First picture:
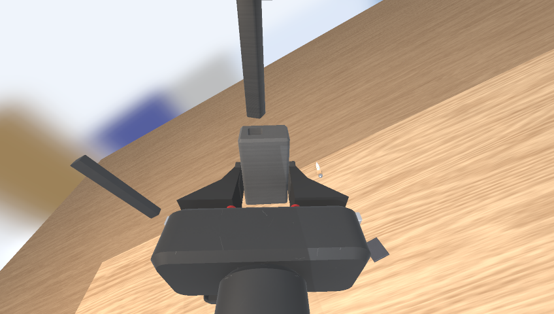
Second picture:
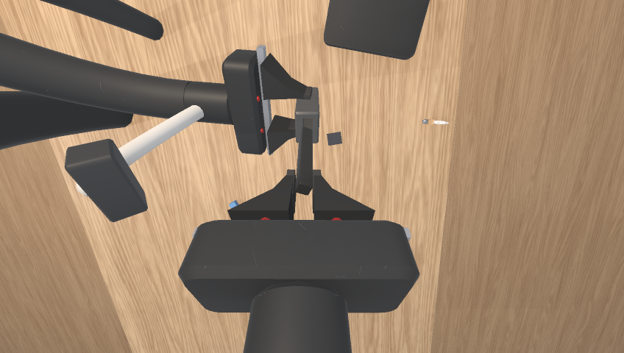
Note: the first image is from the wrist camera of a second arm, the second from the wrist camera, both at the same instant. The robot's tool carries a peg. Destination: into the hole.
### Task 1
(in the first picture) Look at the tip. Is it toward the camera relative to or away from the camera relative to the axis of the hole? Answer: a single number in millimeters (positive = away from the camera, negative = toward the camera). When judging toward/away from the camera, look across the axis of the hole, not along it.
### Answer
-1.7

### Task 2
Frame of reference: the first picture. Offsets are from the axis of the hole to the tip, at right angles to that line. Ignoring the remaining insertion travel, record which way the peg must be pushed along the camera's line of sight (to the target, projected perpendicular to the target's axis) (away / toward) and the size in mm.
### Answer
Away, 1.7 mm

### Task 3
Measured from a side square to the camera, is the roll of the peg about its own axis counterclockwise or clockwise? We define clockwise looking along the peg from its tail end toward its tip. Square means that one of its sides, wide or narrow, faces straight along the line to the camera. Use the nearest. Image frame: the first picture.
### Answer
clockwise

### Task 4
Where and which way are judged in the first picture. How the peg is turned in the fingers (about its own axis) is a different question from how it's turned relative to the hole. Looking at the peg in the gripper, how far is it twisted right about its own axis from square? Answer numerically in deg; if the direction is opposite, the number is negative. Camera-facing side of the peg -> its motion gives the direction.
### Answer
-22

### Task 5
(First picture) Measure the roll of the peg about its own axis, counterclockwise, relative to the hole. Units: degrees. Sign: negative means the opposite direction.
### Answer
-21

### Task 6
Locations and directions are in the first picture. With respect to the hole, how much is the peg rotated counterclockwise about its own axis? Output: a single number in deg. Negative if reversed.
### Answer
-21

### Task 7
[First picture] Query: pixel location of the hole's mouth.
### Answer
(254, 131)

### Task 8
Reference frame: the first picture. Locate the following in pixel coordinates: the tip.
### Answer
(256, 115)

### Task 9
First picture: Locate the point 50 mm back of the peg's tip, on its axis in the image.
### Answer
(250, 17)

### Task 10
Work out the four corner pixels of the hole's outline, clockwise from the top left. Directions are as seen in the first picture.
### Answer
(247, 128), (262, 127), (262, 134), (247, 135)

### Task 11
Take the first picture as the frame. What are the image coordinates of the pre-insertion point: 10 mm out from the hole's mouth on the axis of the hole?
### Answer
(253, 117)

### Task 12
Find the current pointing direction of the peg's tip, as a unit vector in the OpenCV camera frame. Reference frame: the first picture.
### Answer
[0.00, 0.83, 0.56]

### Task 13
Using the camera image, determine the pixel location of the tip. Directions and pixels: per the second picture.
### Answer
(305, 132)

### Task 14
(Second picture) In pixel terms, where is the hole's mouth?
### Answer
(307, 123)

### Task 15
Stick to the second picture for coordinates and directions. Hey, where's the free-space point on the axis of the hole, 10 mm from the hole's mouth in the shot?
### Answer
(307, 129)

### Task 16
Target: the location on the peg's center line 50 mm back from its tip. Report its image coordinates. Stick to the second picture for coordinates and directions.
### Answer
(304, 170)

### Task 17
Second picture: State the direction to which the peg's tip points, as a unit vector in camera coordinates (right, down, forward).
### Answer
[0.00, -0.68, 0.74]

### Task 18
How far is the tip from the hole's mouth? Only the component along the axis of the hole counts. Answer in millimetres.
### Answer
11.8 mm

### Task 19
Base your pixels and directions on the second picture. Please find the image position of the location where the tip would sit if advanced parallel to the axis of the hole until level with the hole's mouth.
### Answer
(306, 125)

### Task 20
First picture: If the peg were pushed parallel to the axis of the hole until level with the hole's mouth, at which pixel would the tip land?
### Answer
(257, 132)

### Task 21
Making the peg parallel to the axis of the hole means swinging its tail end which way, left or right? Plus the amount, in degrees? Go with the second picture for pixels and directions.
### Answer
0°

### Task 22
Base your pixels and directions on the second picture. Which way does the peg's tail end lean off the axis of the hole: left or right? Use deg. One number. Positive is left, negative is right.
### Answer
0
